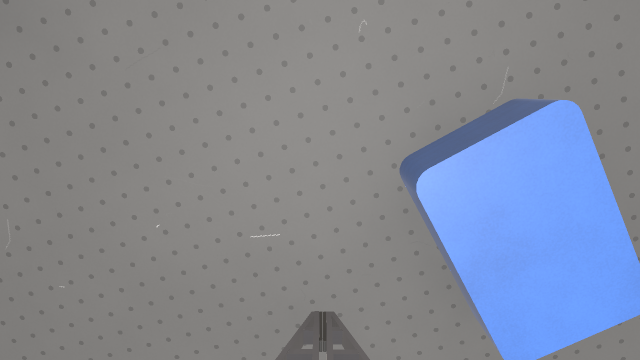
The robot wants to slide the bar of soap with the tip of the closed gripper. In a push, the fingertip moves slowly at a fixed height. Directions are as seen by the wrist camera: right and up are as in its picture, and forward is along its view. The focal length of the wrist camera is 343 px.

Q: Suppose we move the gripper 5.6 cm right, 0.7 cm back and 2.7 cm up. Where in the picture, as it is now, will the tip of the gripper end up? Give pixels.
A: (478, 249)

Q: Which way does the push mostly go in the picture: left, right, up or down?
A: right

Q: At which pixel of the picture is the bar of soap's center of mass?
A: (517, 231)

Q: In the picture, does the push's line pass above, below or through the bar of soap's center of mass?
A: Through it

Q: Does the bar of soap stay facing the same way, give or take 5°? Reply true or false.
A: true

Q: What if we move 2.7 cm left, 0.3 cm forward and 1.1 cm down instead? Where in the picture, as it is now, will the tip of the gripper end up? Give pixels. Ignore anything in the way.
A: (253, 341)

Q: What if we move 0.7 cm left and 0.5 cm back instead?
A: (304, 321)
